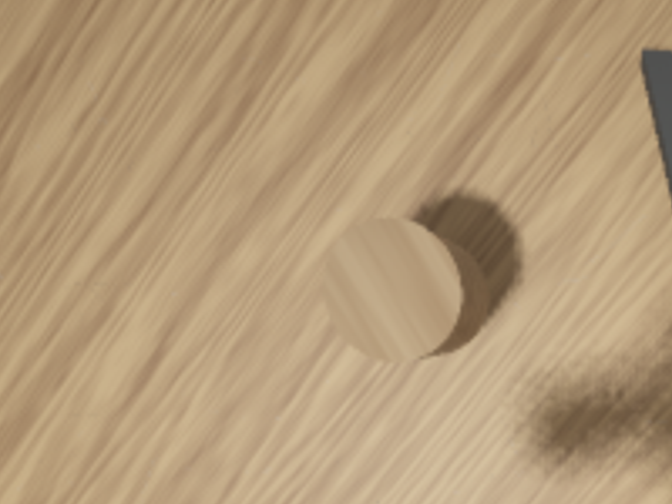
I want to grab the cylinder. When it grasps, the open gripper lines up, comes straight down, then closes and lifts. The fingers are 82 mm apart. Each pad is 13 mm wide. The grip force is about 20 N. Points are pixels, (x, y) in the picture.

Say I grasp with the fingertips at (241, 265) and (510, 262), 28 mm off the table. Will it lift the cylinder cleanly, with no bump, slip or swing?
Yes
